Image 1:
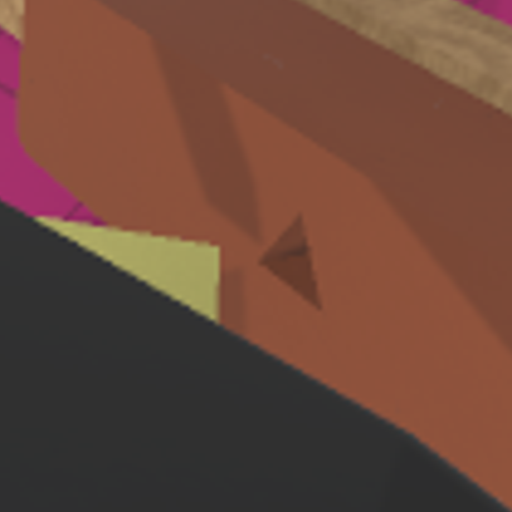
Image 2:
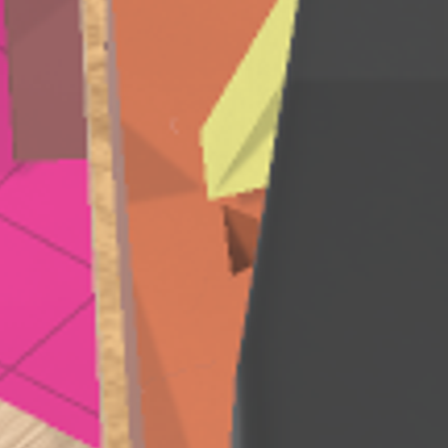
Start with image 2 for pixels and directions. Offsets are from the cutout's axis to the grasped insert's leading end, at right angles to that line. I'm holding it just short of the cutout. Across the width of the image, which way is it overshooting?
To the left.
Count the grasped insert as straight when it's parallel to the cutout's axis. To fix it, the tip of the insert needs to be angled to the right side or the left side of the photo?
It needs to be angled to the right side.
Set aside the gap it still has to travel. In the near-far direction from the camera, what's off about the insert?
It's too far from the camera.
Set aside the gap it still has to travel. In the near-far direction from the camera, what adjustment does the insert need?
Move it nearer the camera.
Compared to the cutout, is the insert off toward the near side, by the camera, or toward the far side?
Toward the far side, 1 mm.
